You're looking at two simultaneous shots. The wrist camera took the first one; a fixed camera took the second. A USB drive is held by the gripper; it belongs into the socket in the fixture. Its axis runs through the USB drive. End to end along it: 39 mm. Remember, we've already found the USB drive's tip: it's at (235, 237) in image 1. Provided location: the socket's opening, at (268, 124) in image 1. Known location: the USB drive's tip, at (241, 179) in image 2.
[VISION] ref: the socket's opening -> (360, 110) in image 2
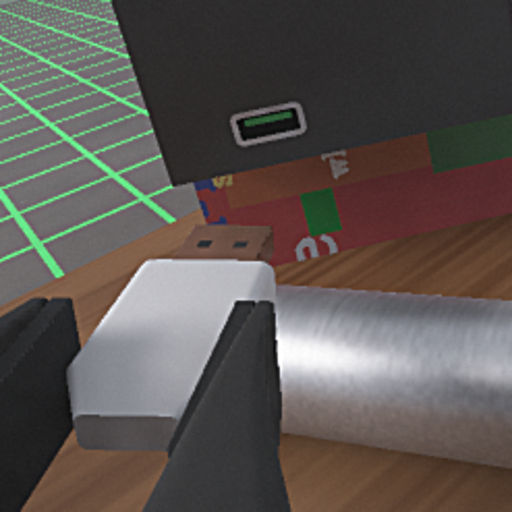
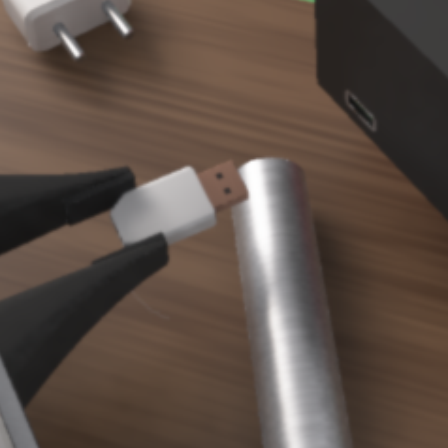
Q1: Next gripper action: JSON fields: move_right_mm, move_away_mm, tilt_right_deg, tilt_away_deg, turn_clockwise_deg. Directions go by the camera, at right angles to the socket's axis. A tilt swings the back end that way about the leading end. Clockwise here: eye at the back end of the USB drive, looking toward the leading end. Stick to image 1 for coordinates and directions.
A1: {"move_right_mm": 0.7, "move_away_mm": -3.0, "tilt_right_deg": 8, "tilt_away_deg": -4, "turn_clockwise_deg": -10}
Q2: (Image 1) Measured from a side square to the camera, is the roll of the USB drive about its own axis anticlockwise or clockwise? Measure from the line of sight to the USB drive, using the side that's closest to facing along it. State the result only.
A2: Anticlockwise
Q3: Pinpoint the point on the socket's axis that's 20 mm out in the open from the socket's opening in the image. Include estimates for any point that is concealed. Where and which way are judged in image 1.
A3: (258, 163)
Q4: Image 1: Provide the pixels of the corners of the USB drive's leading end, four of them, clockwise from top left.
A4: (194, 223), (273, 225), (274, 250), (197, 249)
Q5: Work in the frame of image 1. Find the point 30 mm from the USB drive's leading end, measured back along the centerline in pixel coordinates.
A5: (161, 372)
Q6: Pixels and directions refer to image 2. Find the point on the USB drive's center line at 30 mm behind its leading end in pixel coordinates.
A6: (146, 219)
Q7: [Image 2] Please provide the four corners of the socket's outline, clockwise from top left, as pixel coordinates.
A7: (348, 92), (373, 118), (373, 128), (348, 102)
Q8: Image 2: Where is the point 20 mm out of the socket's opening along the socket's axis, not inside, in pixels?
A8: (306, 142)
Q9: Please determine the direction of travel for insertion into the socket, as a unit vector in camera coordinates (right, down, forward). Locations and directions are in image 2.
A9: [0.82, -0.48, 0.32]
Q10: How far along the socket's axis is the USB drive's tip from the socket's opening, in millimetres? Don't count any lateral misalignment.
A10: 42.1 mm
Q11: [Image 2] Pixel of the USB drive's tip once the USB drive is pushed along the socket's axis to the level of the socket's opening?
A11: (356, 111)
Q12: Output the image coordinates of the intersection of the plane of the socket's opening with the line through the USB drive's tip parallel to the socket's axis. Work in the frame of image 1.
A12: (262, 136)
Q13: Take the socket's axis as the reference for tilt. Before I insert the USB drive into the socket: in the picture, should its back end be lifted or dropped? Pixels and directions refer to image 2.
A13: Dropped
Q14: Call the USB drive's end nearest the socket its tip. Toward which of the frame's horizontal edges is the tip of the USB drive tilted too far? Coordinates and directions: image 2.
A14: Toward the bottom edge
